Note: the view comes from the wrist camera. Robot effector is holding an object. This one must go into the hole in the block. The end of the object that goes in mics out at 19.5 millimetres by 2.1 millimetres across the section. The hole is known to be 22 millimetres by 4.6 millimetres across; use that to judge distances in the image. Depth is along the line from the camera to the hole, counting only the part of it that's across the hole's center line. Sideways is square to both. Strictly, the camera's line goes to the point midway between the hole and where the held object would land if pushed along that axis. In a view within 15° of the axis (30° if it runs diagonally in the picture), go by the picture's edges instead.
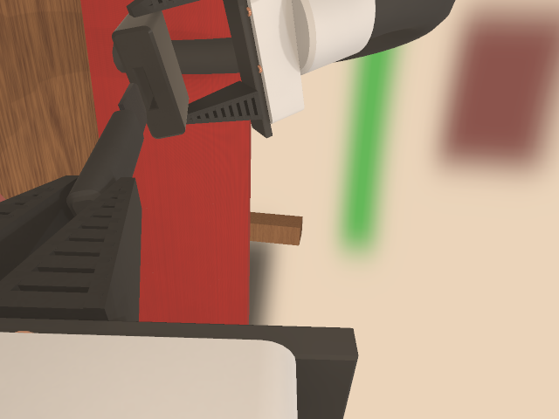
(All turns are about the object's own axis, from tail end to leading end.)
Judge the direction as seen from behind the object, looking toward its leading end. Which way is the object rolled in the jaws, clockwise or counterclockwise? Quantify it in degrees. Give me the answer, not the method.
counterclockwise, 8.1 degrees
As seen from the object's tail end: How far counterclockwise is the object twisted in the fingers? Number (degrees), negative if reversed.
8.1
